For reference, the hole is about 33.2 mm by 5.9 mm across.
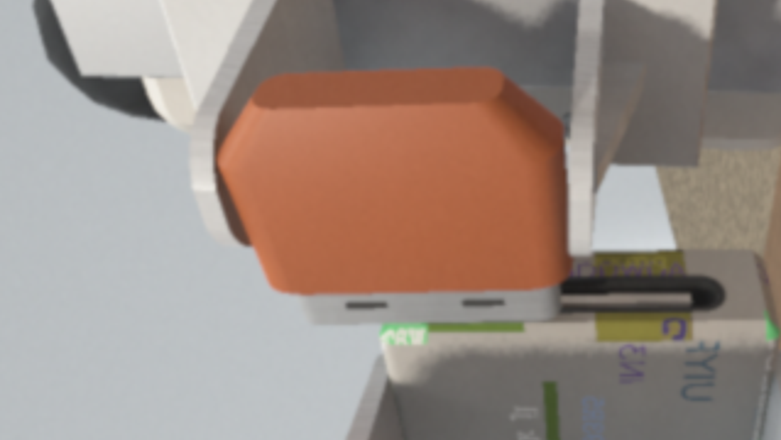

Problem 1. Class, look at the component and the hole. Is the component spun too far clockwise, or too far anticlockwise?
clockwise
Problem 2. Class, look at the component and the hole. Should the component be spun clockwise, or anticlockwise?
anticlockwise
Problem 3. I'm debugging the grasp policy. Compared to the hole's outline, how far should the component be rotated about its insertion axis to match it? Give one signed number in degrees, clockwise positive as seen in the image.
-2°
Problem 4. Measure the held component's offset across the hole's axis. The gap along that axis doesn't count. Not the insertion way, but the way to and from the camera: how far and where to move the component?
2 mm farther from the camera
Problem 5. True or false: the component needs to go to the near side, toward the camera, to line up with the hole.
False
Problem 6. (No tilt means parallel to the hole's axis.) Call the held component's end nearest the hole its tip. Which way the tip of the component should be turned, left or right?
It should be turned to the left.
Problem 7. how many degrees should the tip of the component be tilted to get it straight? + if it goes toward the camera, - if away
+3°
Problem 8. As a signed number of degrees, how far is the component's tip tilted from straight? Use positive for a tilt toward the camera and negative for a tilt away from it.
-3°
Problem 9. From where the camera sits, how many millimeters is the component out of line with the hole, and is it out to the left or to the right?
20 mm, to the left
